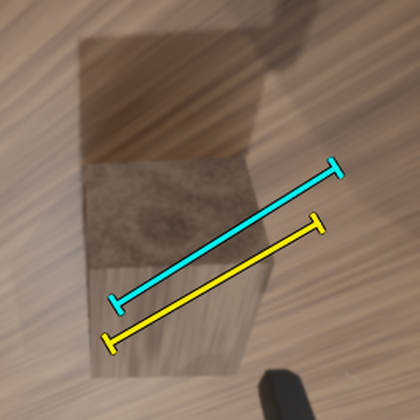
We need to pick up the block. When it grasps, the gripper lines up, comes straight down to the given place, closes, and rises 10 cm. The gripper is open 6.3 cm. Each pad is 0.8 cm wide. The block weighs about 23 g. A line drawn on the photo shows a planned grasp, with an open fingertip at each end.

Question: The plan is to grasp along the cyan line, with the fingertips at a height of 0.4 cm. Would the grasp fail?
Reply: Yes
